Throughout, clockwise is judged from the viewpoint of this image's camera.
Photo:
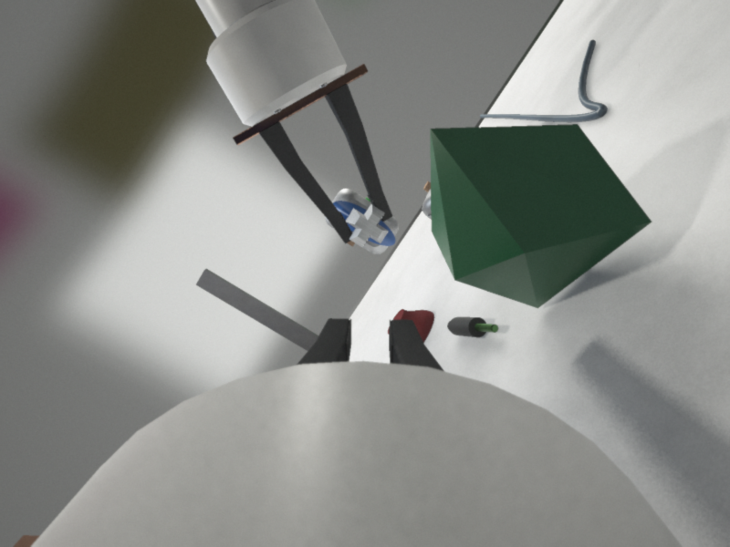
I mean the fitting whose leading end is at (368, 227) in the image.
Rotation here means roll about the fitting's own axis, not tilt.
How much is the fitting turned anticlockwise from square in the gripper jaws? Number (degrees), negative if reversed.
+28
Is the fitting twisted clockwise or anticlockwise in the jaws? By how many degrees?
28 degrees anticlockwise
